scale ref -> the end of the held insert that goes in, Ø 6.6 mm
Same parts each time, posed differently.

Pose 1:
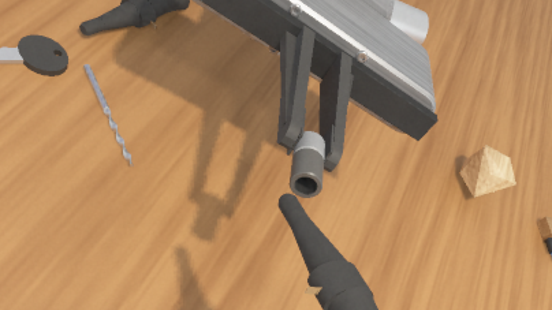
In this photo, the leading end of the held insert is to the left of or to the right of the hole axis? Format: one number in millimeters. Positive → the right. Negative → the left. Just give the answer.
-6.2

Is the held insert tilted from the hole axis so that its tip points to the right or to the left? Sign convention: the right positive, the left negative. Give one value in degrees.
-27

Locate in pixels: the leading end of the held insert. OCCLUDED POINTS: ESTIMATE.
[285, 199]

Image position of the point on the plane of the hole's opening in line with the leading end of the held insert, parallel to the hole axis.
[288, 173]

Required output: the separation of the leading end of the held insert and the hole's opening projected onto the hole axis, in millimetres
12.8

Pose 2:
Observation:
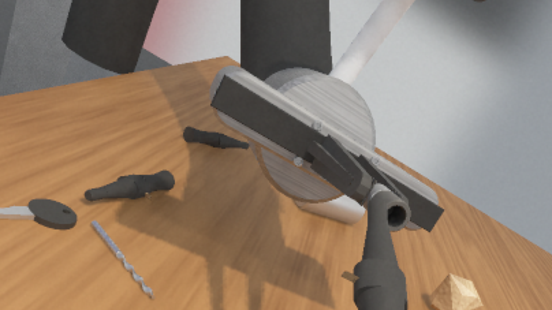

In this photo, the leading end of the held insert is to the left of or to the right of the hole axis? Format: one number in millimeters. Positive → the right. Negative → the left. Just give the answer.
-7.6

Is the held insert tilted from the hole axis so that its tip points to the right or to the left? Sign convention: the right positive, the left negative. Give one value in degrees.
14

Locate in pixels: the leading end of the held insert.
[376, 203]

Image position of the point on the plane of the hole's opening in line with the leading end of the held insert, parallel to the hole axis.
[375, 201]

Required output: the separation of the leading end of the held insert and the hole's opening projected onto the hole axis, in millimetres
1.7
